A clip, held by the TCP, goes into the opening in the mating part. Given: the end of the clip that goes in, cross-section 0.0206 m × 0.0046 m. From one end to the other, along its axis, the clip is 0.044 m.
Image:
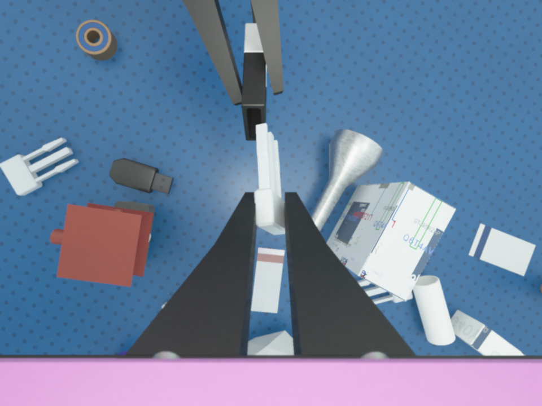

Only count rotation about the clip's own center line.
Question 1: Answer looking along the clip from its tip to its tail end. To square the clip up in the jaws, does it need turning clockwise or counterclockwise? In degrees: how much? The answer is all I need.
Counterclockwise, 17 degrees
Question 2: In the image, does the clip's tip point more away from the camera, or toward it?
Away
